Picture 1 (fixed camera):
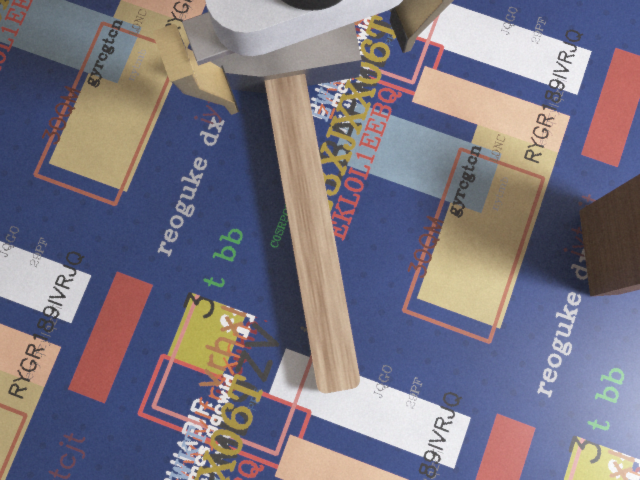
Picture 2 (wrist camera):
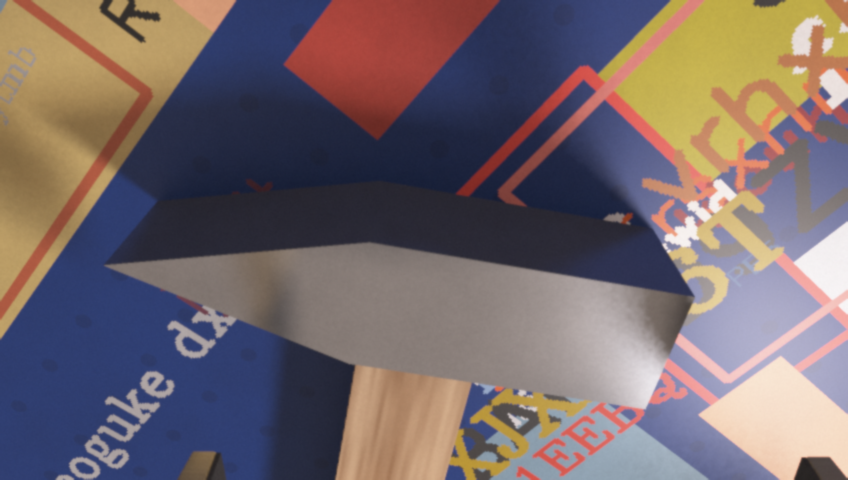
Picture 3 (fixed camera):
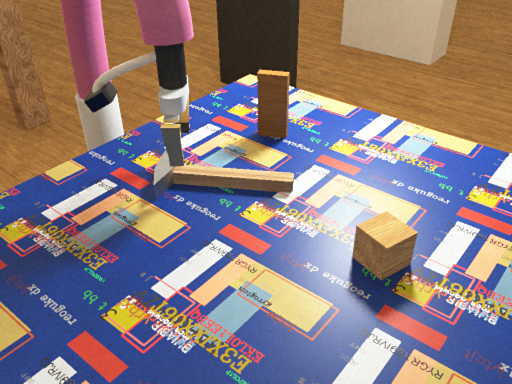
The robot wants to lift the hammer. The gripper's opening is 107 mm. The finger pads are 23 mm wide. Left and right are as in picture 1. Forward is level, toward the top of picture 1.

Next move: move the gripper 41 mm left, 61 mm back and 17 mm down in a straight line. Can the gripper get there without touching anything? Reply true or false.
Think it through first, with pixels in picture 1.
Path of the gripper's tip: [315, 65] to [250, 169]
Height above the table: 52 mm to 35 mm
Nothing is in the way.
Answer: true
